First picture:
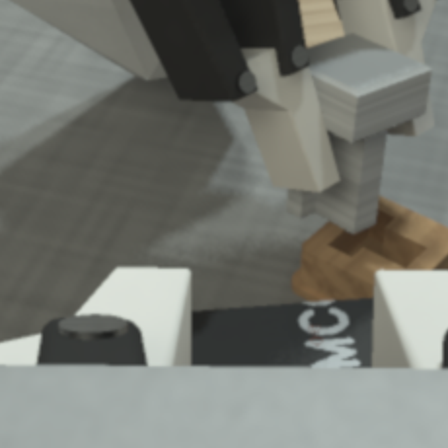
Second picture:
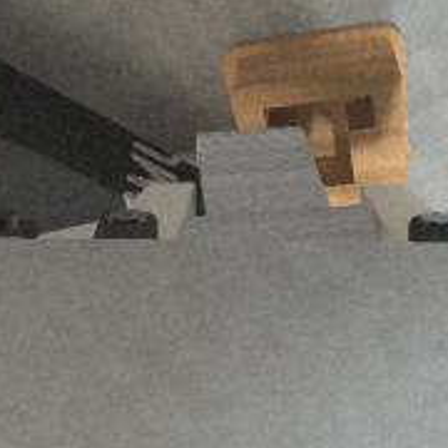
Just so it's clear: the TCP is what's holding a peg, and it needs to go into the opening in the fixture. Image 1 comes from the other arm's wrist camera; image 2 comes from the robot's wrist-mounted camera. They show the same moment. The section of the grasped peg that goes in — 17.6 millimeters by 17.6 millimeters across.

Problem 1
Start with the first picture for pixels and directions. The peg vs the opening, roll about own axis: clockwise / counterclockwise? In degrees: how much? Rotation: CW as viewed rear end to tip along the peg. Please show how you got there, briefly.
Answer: Across its tip, its midline runs from (312, 202) to (362, 229)
Matched to the opening, that would run from (309, 204) to (365, 227)
So it's rolled about 10° clockwise
Answer: 10 degrees clockwise

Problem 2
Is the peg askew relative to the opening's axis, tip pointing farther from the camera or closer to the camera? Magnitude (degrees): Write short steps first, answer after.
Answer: If it were straight, the peg would be seen about 51° from end-on
It's seen about 60° from end-on
Its rear end leans 60 - 51 = 9° farther from the camera, so its tip points closer to the camera
Answer: 9 degrees closer

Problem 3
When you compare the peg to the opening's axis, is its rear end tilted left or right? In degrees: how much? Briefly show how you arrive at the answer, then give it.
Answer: Tip at (337, 215)
30 mm back along its center line: (350, 102)
If it were straight, that would be at (346, 112)
The difference has a component of 2.3 px right
At about 4.42 px/mm, that's 2.3 / 4.42 = 0.5 mm
Its rear end leans asin(0.5 / 30) = 1° that way, so its tip points left
Answer: 1 degree right

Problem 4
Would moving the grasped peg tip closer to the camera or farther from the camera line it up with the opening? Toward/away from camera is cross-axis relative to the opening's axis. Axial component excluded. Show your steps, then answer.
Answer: The first picture: tip at (337, 215), opening at (382, 241)
The second picture: tip at (249, 172), opening at (323, 145)
Let g be the gap along the axis, d the offset away from the first picture's camera, and s the offset to the right in the first picture
s ≈ -11.7 mm
In the first picture it looks 4.8 mm out along the axis: 0.77 g + 0.64 d + 0.01 s = 4.8
In the second picture it looks 3.2 mm out along the axis: 0.59 g - 0.42 d + 0.69 s = 3.2
Solving: g = 13.2 mm, d = -8.2 mm
Answer: farther
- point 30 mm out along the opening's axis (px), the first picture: (394, 144)
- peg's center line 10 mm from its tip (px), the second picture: (256, 206)
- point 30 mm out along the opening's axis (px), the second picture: (335, 257)
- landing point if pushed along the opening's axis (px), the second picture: (250, 128)
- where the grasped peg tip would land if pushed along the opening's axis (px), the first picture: (333, 257)

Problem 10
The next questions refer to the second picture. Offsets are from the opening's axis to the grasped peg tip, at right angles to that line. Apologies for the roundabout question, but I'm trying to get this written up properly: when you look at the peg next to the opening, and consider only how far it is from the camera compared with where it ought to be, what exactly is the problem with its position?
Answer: It's too close to the camera

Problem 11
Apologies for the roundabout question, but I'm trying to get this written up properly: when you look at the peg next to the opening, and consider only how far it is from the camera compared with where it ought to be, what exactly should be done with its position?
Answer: Move it farther from the camera
